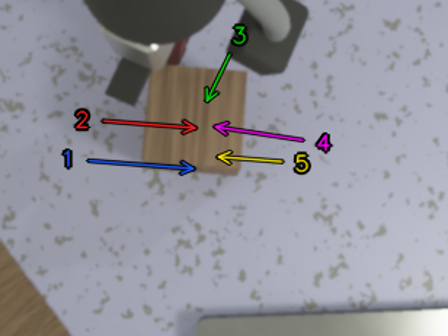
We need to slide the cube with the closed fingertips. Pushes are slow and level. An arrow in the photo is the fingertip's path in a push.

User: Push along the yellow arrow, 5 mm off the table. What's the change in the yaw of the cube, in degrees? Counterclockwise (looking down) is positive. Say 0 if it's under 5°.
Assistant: -24
